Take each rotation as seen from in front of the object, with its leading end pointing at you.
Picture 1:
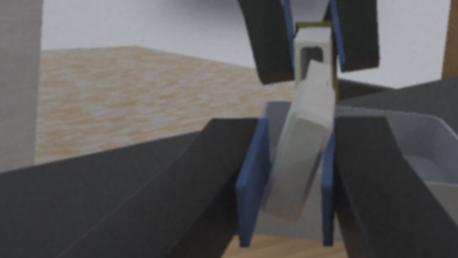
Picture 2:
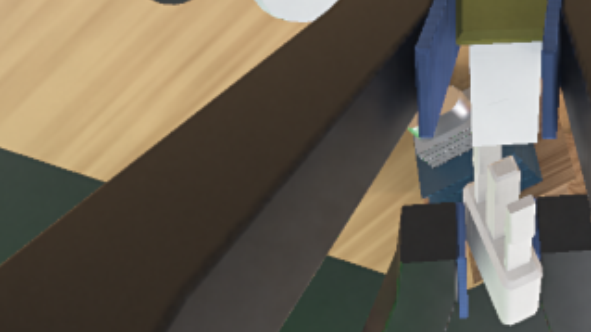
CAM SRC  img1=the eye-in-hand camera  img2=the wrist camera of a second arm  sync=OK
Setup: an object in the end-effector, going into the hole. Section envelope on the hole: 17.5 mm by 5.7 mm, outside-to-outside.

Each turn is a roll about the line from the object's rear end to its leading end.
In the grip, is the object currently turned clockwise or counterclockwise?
counterclockwise
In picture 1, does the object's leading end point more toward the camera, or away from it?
away
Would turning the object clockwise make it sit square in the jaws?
yes
